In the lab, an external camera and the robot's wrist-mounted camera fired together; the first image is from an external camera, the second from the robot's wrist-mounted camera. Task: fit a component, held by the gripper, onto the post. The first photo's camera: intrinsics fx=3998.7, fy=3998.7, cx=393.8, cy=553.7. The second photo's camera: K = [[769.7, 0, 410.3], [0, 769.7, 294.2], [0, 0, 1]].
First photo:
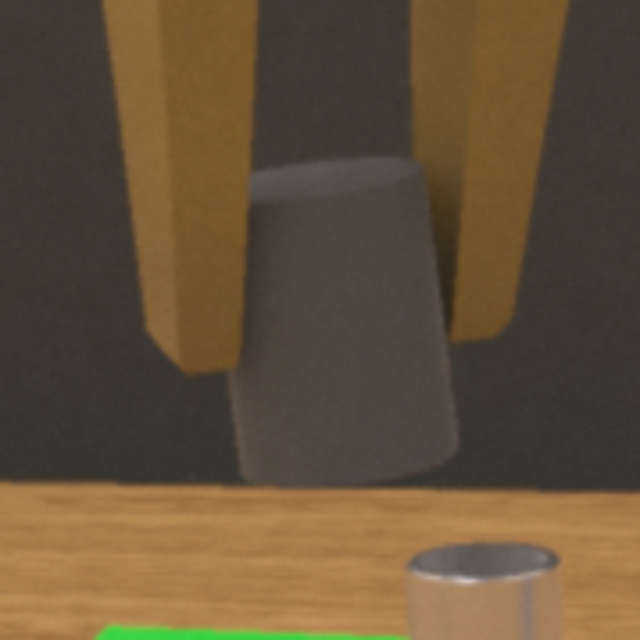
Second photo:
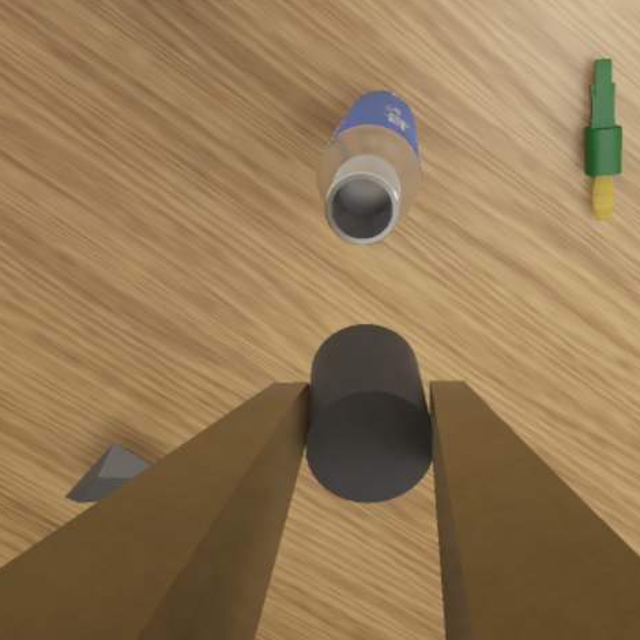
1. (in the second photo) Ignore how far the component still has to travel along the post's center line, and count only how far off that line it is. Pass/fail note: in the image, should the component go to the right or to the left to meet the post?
To the left
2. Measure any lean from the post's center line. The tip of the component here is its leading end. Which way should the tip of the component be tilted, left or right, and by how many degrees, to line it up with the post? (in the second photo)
Right, 5 degrees
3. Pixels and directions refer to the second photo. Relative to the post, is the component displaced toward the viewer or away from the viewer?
Away from the viewer
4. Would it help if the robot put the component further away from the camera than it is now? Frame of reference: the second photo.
No
